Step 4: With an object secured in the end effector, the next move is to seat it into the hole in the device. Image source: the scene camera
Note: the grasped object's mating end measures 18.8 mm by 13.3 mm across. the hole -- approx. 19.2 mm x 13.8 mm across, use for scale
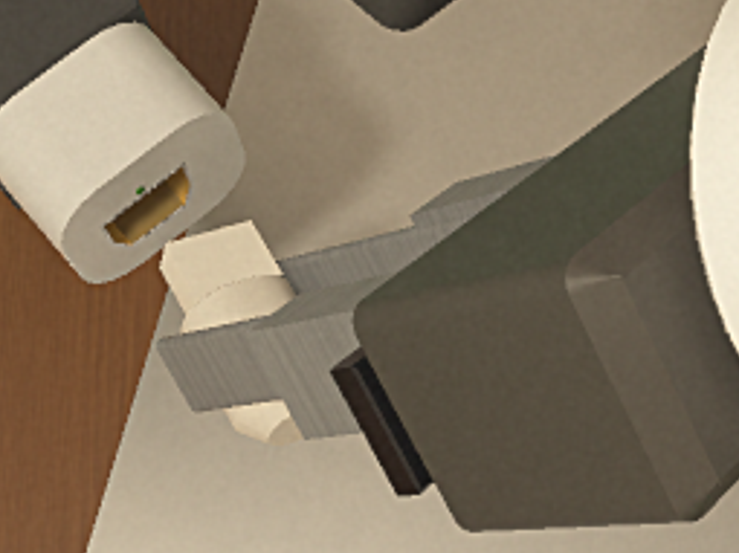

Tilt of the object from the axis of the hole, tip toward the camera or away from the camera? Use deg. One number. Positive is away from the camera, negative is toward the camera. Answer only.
6
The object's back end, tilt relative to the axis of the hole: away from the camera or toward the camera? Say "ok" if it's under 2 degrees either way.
toward
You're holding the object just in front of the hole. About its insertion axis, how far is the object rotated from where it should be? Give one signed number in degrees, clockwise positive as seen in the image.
+25°
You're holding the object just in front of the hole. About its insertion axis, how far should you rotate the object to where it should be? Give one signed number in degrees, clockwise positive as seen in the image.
-25°
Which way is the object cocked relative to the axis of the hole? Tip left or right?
right
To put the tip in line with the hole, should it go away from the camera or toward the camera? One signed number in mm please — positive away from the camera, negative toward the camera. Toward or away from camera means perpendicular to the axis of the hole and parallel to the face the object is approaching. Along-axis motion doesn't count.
-6
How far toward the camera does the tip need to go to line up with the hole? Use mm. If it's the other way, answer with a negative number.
6
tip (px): (202, 251)
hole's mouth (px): (150, 210)
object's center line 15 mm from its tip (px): (236, 309)
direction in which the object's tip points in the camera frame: [-0.50, -0.79, 0.36]
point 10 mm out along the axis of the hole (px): (181, 245)
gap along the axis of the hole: 11 mm
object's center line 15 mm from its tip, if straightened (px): (249, 303)
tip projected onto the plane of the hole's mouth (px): (168, 212)
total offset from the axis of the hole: 6 mm
